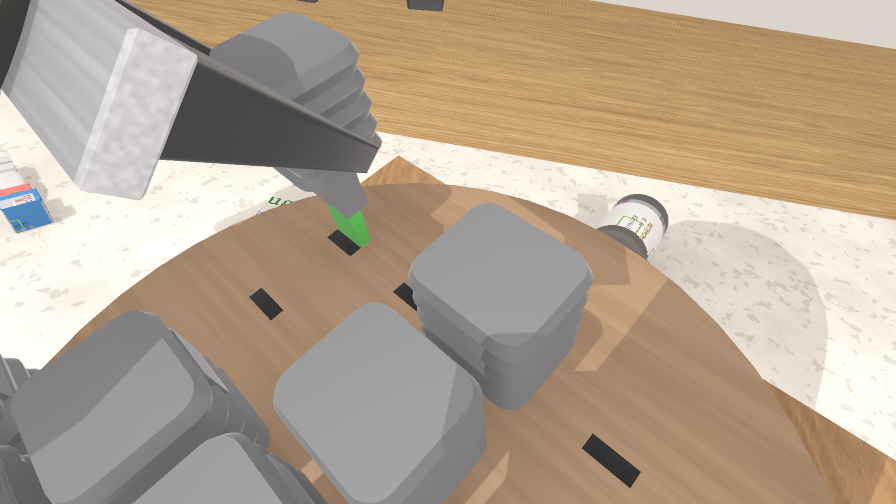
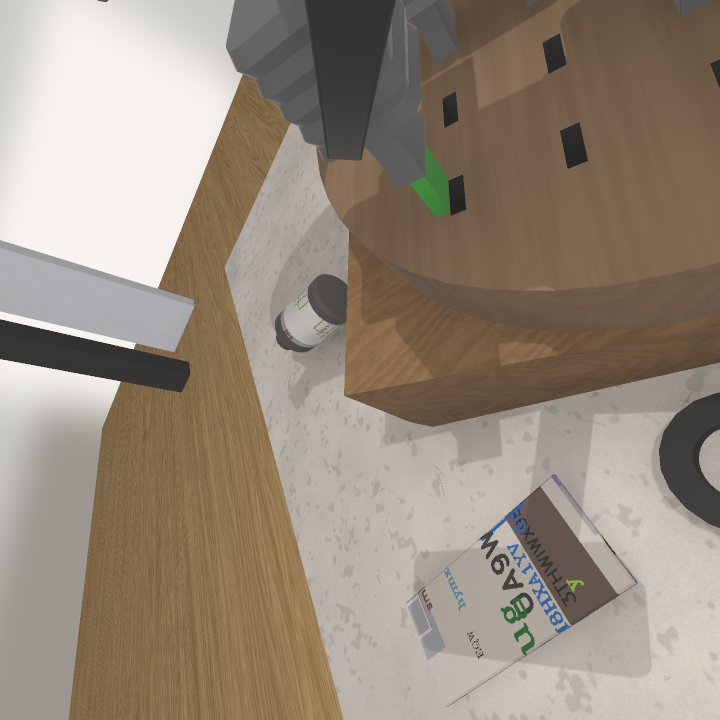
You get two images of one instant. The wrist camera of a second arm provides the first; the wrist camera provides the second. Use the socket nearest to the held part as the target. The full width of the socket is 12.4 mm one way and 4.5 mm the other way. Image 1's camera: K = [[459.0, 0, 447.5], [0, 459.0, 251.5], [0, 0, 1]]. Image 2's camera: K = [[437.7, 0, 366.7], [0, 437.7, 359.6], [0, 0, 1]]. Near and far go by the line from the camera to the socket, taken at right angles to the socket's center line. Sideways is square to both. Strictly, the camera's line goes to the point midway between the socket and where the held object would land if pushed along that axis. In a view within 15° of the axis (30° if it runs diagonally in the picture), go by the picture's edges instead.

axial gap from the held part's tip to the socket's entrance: 0.2 mm
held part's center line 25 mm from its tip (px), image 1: [332, 181]
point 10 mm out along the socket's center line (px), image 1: [335, 222]
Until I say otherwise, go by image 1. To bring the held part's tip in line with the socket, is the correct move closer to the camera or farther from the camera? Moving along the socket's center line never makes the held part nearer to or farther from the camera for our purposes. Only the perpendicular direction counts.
closer
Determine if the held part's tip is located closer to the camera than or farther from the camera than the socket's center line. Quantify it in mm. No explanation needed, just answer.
0.9 mm farther
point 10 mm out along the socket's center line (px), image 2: [441, 172]
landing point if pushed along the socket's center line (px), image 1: [355, 235]
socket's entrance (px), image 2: [456, 194]
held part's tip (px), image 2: [442, 198]
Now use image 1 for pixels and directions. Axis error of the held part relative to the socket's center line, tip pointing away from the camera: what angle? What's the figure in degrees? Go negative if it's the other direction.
0
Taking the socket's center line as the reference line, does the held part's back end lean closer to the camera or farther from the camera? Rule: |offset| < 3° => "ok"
ok
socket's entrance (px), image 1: [343, 242]
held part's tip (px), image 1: [354, 235]
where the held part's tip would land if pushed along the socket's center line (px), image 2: [442, 198]
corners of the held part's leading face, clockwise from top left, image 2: [435, 185], [448, 179], [450, 211], [437, 217]
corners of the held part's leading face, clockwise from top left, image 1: [339, 230], [348, 223], [370, 240], [361, 248]
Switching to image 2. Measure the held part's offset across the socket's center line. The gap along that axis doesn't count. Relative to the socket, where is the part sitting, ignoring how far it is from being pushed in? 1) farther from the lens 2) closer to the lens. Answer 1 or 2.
1
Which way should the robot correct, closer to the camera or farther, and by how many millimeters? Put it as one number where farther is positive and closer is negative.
-2.3 mm
